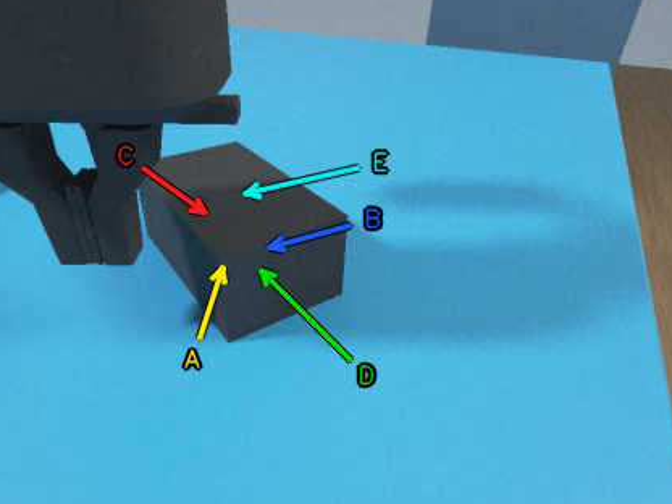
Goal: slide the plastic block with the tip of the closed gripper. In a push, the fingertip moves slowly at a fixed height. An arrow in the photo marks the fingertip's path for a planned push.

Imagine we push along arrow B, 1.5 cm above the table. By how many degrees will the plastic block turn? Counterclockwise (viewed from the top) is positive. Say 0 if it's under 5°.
-30
